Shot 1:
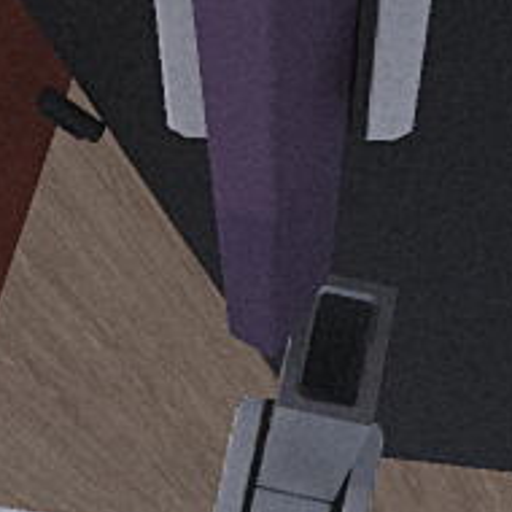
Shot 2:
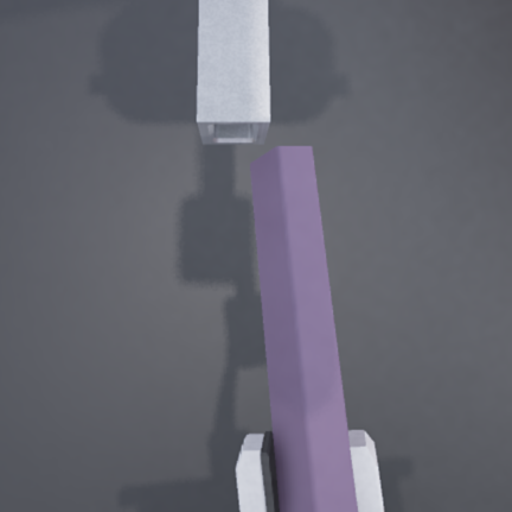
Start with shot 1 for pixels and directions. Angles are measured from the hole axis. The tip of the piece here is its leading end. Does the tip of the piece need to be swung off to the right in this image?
No.
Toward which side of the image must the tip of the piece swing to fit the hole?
Left
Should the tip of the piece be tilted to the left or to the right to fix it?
The tip should be tilted to the left.
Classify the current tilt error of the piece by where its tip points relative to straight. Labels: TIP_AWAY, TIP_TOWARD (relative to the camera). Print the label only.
TIP_AWAY
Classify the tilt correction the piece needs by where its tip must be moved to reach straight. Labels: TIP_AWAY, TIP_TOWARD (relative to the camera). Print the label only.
TIP_TOWARD
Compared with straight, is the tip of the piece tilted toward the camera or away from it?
The tip is tilted 3° away from the camera.
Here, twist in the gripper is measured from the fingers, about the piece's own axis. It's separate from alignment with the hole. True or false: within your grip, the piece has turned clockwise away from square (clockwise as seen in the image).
True
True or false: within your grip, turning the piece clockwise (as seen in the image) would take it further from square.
True
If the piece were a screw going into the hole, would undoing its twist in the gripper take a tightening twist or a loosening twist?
It would take a loosening twist of 30 degrees.
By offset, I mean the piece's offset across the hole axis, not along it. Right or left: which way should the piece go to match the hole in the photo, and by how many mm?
Right, 8 mm
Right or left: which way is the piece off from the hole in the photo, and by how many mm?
Left, 8 mm
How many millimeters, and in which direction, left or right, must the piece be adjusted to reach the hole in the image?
8 mm, right
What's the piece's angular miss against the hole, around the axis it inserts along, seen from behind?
19 degrees clockwise
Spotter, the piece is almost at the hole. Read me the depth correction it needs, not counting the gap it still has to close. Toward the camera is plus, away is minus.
+2 mm
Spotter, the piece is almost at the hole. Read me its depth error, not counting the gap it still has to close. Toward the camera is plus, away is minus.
-2 mm
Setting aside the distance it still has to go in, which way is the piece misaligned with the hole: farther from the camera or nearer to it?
Farther
